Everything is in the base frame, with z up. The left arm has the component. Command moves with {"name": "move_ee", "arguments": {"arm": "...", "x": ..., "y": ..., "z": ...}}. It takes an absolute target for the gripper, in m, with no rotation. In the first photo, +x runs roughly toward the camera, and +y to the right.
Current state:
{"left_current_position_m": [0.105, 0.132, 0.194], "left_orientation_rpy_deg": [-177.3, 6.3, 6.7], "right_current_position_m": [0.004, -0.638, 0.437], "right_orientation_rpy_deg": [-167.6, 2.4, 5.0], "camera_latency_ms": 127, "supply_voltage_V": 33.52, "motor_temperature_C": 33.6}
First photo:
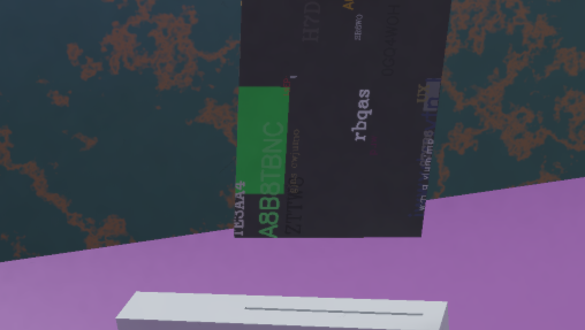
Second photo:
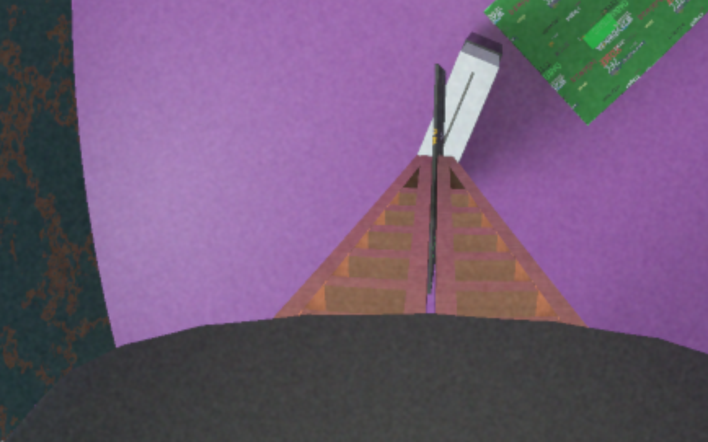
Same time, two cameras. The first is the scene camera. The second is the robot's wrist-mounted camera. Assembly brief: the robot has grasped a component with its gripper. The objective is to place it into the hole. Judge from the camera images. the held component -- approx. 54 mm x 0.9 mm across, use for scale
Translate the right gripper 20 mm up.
{"name": "move_ee", "arguments": {"arm": "right", "x": 0.004, "y": -0.638, "z": 0.457}}
